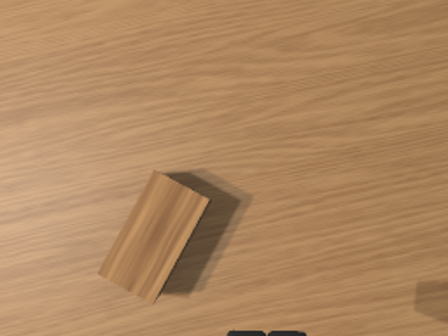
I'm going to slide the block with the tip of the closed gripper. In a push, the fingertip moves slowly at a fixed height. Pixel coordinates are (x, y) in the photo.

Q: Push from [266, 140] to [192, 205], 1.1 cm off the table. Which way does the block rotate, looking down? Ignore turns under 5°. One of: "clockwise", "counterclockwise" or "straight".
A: straight
